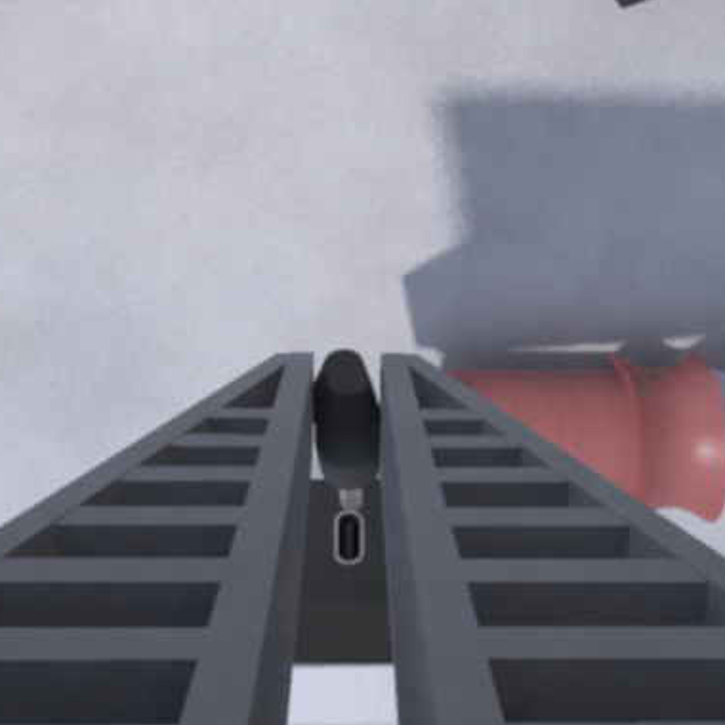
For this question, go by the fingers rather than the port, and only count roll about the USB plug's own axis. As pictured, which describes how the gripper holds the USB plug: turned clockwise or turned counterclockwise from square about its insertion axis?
It's held turned counterclockwise from square.
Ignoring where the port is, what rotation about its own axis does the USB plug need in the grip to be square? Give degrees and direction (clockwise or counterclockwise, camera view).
14° clockwise
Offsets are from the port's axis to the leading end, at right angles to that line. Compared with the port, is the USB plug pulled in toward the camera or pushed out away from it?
Pulled in
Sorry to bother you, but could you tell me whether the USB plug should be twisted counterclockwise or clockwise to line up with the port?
Clockwise
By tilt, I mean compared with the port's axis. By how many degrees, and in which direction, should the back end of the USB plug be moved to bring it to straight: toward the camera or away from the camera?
14°, away from the camera
